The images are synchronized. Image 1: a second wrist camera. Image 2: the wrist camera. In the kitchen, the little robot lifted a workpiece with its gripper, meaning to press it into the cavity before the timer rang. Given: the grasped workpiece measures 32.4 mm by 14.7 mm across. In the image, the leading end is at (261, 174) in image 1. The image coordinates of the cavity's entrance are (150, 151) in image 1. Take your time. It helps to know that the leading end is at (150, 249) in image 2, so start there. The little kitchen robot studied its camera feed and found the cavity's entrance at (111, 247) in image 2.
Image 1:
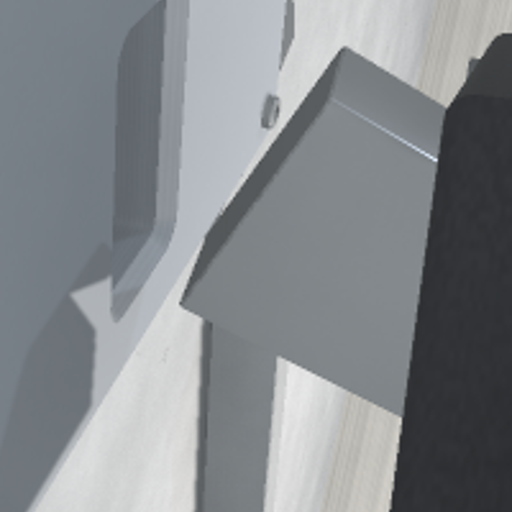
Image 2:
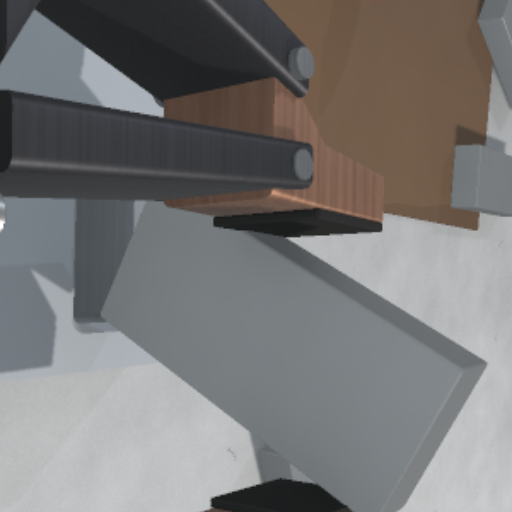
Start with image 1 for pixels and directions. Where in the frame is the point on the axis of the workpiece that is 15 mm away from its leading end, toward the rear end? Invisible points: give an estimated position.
(373, 236)

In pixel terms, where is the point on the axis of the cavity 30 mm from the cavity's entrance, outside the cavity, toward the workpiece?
(411, 206)

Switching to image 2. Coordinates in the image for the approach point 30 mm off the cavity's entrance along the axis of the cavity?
(210, 254)

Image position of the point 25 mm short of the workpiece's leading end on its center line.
(236, 309)

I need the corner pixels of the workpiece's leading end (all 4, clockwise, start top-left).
(155, 174), (201, 184), (145, 315), (97, 317)

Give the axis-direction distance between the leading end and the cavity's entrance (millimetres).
12.6

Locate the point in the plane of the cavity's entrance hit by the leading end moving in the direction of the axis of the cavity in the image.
(111, 247)

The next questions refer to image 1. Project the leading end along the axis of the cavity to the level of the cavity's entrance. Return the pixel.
(150, 151)

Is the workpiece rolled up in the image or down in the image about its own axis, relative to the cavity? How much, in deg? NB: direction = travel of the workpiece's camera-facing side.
3 degrees up

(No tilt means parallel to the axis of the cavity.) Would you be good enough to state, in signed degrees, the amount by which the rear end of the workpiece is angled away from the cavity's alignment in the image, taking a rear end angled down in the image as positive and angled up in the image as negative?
+17°

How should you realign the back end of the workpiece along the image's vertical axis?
Tilt it up

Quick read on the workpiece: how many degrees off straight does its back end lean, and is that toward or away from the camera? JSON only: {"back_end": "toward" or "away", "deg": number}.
{"back_end": "away", "deg": 20}

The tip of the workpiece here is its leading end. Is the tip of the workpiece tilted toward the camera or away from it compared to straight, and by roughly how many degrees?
Toward the camera, 20°
